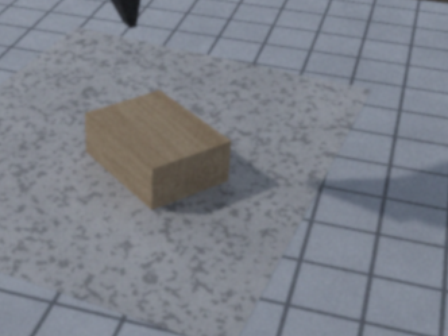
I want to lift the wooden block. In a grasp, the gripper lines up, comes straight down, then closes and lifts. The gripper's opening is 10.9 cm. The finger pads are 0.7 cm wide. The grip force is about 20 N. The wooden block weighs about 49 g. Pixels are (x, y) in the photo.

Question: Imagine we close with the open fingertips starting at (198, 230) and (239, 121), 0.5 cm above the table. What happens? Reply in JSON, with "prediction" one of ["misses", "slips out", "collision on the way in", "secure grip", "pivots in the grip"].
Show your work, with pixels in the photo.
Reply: Way in: clear.
The fingers overlap it by 2.0 cm from their tips.
They meet a corner or a slope.
That's too steep for friction to hold.
Answer: {"prediction": "slips out"}
